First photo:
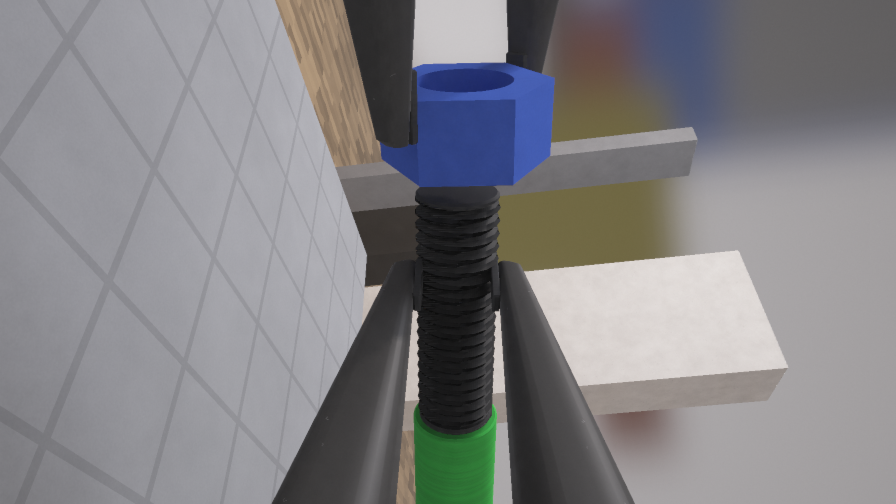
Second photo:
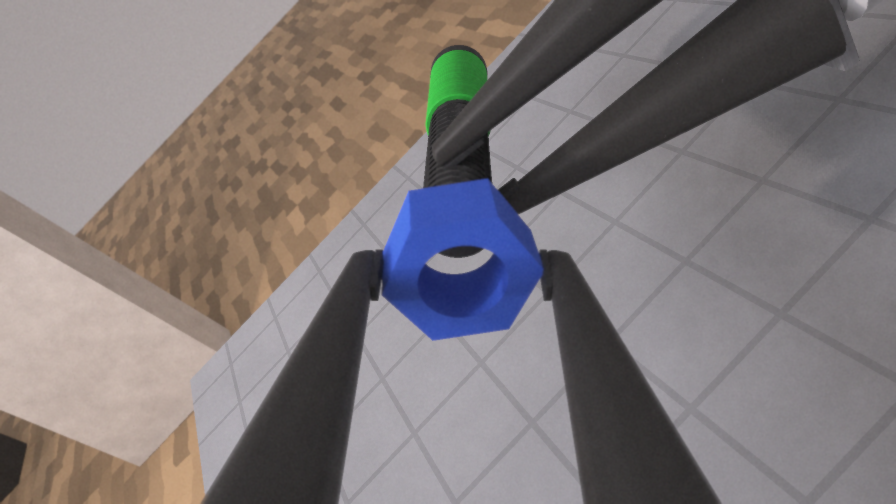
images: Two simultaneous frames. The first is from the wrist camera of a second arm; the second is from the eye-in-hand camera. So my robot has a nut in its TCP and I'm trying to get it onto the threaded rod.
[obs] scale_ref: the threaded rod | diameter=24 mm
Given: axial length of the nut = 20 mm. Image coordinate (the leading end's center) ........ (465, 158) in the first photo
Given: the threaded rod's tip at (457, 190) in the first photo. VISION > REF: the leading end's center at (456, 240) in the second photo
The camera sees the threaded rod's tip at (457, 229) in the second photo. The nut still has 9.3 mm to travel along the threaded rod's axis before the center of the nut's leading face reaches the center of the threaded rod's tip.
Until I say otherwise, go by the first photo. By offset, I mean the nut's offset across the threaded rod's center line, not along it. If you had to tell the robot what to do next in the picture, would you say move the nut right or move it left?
I'd say move it left.
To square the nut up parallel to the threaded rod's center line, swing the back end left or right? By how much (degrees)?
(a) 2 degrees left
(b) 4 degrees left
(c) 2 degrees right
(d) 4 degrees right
c
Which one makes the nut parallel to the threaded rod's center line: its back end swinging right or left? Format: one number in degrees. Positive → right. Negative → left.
2
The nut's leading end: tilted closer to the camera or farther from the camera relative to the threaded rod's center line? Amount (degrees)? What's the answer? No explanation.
farther, 5 degrees
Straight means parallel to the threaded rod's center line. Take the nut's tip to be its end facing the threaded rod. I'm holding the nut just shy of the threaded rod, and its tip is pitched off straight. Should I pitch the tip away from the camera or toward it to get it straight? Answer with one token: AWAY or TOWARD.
TOWARD
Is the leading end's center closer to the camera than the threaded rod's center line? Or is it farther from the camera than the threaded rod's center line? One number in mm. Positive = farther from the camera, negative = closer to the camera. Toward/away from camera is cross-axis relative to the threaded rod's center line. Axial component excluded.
-1.2
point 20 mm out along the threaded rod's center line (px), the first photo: (458, 116)
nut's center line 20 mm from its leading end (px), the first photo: (464, 81)
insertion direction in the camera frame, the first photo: [-0.01, 0.91, 0.41]
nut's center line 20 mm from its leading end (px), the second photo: (463, 282)
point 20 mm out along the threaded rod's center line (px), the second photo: (457, 269)
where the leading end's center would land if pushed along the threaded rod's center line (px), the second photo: (456, 223)
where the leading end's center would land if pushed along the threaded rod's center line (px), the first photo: (465, 192)
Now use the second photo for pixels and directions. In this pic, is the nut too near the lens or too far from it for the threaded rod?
Too near
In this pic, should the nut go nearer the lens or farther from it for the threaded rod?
Farther
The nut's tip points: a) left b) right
a
